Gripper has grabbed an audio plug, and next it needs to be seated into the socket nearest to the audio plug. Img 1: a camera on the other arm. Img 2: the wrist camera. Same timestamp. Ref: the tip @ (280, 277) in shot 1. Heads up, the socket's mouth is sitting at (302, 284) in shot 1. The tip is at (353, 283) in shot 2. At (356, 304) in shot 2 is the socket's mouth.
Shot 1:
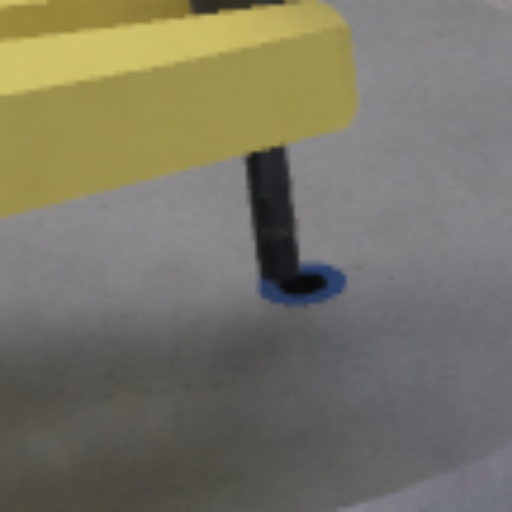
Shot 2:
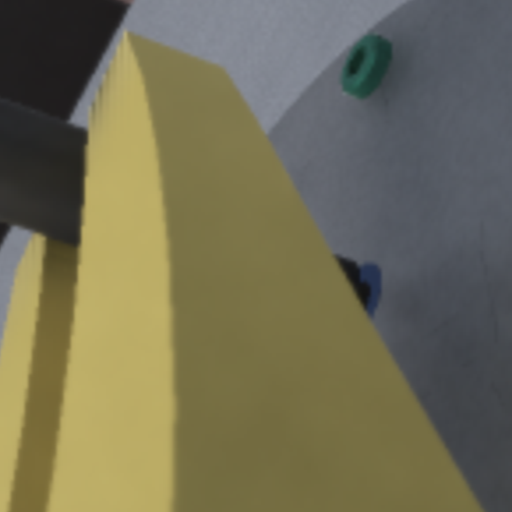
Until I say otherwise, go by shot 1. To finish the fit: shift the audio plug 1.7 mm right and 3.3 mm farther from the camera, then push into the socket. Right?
Not yet. Swing the audio plug's rear end 5.2 degrees closer to the camera, pivoting on its tip. Then make that move, and slide it straight in.

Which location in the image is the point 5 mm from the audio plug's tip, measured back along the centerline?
(273, 222)

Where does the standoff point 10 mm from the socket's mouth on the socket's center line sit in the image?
(292, 178)

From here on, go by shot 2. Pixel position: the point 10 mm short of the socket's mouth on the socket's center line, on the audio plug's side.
(253, 257)

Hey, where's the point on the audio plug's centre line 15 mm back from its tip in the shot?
(183, 223)

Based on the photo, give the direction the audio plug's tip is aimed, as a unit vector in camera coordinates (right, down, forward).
[0.92, 0.34, 0.17]

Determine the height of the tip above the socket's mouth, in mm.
2.5

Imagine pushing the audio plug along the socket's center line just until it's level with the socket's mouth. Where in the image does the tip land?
(380, 295)

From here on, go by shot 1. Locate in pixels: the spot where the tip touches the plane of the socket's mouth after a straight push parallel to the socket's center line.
(283, 304)

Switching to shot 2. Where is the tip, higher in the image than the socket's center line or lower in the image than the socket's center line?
higher

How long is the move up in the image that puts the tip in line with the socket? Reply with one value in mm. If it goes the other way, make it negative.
-1.5

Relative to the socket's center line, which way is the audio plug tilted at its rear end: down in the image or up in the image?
down

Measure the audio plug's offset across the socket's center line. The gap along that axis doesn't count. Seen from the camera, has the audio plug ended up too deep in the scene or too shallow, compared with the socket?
Too shallow

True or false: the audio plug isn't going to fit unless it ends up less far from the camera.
False
